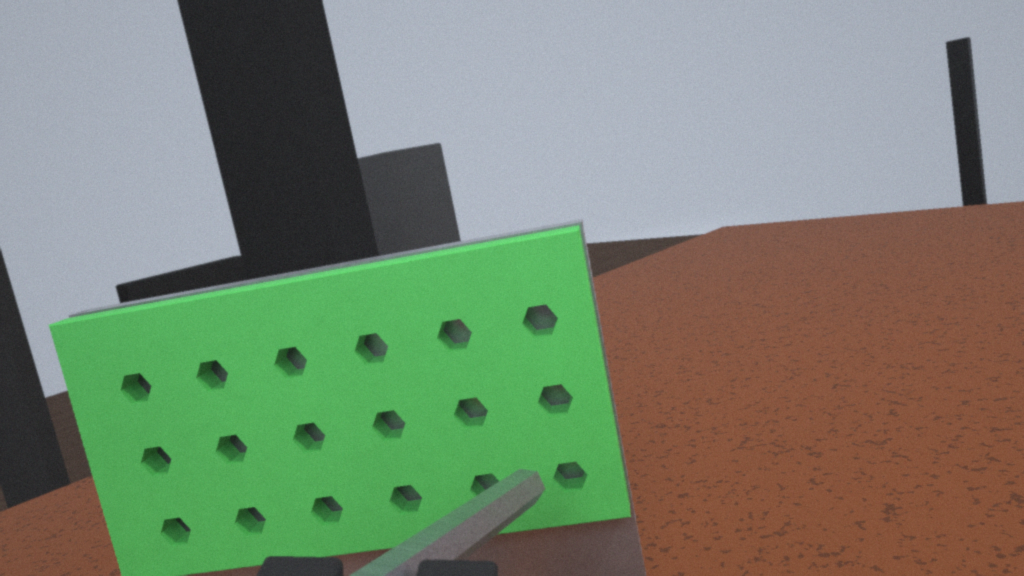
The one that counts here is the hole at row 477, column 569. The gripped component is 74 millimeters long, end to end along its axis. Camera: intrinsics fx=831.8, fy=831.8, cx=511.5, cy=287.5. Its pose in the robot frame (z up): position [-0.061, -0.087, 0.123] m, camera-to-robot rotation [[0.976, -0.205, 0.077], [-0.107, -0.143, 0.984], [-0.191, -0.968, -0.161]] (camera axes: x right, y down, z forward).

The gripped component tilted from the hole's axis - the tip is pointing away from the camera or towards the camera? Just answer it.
Away

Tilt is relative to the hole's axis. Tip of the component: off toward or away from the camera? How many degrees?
Away, 9°

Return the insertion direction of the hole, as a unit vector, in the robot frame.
[0.22, 0.98, 0.00]

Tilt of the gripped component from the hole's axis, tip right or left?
Right

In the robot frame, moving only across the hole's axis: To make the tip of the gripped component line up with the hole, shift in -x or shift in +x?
+x

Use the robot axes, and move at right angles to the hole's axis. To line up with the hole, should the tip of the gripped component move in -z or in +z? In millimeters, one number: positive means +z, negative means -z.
-10.7

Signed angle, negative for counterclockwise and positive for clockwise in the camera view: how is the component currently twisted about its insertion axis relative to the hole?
12°

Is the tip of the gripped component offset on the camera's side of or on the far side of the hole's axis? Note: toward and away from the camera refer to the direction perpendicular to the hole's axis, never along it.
Camera's side

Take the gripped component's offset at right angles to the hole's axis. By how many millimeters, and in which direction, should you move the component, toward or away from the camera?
8.4 mm away from the camera

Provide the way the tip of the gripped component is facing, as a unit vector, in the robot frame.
[0.39, 0.89, -0.22]

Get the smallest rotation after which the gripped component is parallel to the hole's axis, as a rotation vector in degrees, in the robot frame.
[12, -3, 11]
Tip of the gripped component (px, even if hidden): [528, 485]
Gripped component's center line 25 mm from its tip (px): [484, 517]
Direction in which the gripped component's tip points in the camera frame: [0.33, 0.00, 0.94]

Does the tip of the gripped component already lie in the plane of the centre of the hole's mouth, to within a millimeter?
No
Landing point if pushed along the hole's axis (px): [538, 437]
